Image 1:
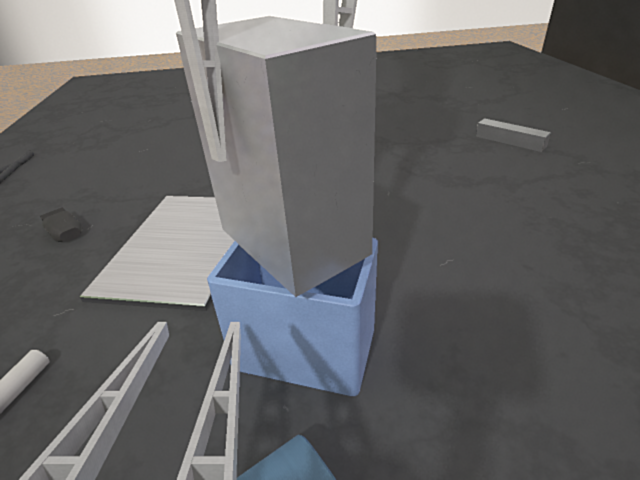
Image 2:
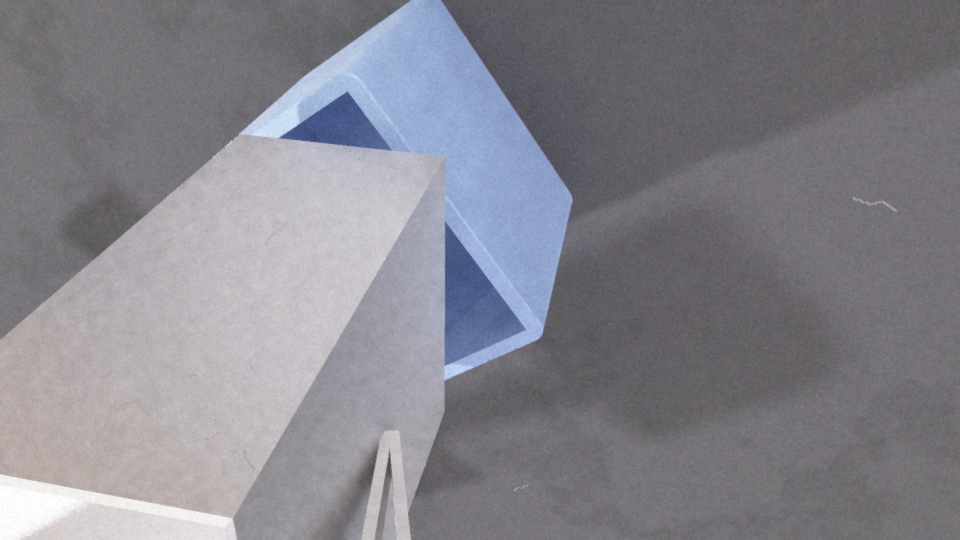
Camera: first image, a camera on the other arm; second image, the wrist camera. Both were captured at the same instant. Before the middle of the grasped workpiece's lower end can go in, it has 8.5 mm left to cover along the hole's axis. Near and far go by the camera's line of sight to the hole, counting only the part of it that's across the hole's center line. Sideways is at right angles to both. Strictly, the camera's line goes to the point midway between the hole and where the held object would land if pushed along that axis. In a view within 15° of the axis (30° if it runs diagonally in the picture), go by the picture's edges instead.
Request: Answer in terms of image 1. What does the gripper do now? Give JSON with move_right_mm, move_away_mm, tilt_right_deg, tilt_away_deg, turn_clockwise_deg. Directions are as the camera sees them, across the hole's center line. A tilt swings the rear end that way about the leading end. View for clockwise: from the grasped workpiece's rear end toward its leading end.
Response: {"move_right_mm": 0.4, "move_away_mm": 0.2, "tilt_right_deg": 1, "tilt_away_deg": 0, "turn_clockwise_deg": -36}
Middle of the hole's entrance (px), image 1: (295, 258)
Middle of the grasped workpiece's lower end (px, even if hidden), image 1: (293, 242)
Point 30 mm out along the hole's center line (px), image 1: (289, 196)
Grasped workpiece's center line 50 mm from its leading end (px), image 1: (278, 122)
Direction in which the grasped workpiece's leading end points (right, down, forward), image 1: [0.06, 0.81, 0.59]
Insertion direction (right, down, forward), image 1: [0.05, 0.80, 0.59]
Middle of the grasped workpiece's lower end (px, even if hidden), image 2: (351, 282)
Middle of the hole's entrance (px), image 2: (367, 259)
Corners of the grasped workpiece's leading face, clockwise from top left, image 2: (245, 136), (442, 158), (442, 407), (278, 381)
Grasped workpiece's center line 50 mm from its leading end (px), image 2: (227, 480)
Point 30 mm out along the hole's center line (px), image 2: (311, 354)
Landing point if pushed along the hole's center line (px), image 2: (365, 258)
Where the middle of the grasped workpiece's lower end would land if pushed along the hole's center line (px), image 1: (295, 258)
